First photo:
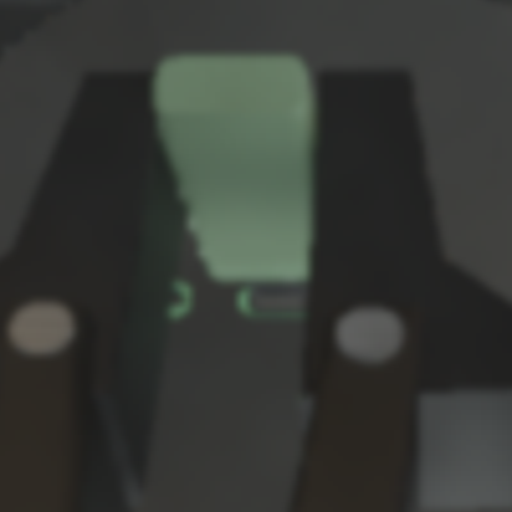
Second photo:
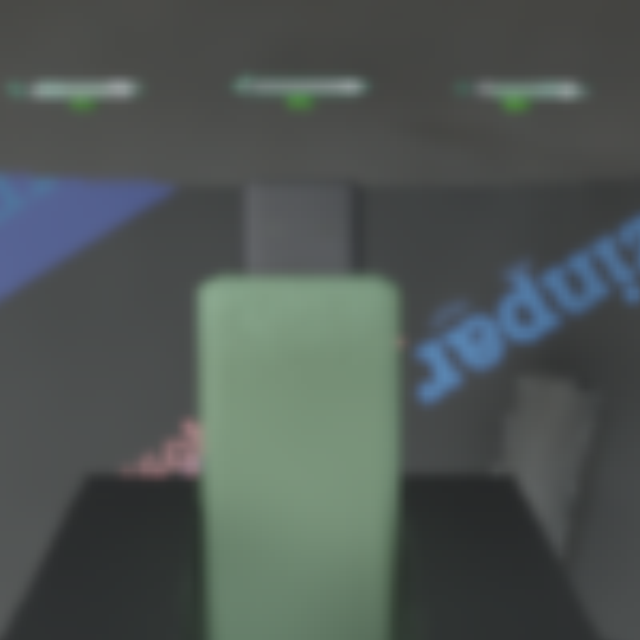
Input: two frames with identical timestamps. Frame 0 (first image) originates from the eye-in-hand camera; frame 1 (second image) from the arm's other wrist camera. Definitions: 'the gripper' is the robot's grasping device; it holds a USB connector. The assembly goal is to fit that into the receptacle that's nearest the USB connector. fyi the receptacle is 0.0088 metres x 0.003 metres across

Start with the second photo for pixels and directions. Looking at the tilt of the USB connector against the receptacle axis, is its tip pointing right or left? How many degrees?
0°

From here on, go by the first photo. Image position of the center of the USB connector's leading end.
[276, 279]

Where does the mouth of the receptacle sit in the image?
[281, 300]

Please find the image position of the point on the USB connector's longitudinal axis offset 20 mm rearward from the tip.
[258, 206]

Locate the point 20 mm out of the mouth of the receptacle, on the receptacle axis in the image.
[265, 233]

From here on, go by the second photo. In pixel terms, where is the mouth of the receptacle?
[300, 86]

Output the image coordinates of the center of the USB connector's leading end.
[300, 182]

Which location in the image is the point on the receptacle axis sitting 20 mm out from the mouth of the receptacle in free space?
[300, 370]

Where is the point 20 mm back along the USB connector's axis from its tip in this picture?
[300, 469]

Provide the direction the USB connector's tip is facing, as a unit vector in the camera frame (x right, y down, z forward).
[0.00, -1.00, -0.10]

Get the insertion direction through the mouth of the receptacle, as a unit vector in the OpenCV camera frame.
[0.00, -1.00, -0.10]

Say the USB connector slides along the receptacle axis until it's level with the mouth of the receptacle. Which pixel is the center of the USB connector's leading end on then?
[300, 85]

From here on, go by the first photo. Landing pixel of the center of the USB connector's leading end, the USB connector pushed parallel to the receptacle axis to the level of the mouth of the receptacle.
[281, 300]
